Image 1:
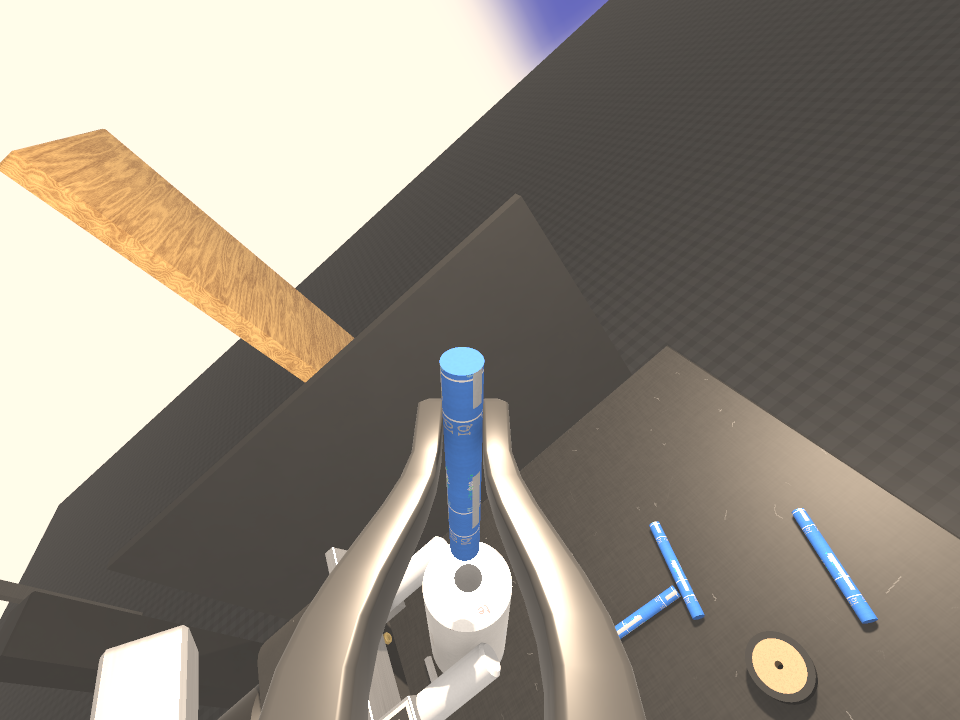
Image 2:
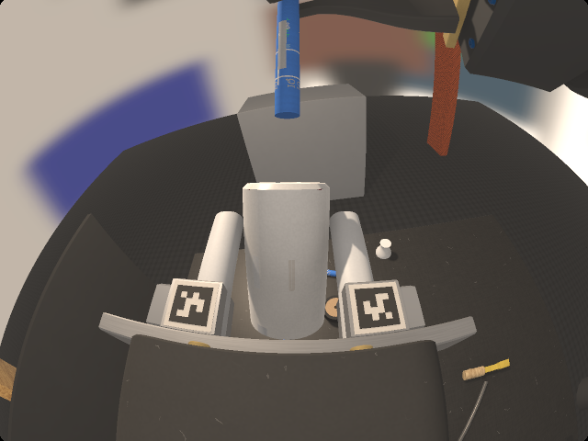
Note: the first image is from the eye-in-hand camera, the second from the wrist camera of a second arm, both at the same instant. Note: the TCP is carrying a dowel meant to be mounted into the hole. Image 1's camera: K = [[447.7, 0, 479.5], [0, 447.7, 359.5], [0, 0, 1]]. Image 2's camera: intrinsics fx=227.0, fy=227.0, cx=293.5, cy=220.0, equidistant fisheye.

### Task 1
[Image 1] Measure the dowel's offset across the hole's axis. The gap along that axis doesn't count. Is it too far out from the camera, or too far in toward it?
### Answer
Too far in toward the camera, 1.7 mm.

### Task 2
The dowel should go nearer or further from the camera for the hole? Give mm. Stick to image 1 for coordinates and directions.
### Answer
Further, 1.7 mm.

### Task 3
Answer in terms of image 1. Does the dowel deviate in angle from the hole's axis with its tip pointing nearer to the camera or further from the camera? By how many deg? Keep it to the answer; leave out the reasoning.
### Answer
0°

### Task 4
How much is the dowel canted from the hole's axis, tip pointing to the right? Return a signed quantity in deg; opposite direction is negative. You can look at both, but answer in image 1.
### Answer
0
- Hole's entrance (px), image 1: (468, 577)
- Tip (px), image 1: (464, 546)
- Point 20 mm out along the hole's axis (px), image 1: (467, 552)
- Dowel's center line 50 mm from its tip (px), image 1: (463, 454)
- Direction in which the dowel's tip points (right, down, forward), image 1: [-0.01, 0.77, 0.64]
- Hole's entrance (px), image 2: (284, 182)
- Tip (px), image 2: (287, 115)
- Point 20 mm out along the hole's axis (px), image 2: (284, 133)
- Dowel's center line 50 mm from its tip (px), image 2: (288, 19)
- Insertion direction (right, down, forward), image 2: [0.00, 0.98, 0.18]
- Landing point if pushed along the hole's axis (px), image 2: (287, 182)
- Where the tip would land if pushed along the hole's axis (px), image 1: (465, 582)
